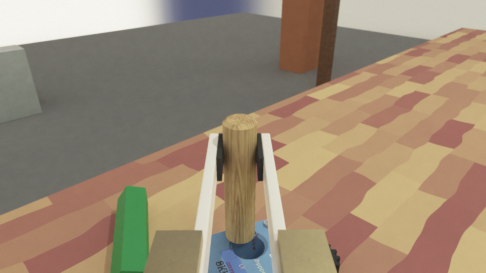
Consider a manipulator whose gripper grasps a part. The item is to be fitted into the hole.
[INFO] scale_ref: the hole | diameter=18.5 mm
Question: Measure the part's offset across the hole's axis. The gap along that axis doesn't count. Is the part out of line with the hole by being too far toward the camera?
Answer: No
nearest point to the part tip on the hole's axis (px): [248, 244]
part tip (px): [240, 235]
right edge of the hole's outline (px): [264, 244]
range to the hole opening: 20.9 cm
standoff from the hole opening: 0.1 mm
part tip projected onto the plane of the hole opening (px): [240, 235]
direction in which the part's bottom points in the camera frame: [0.00, 0.89, 0.46]
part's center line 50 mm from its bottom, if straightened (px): [239, 162]
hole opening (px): [248, 244]
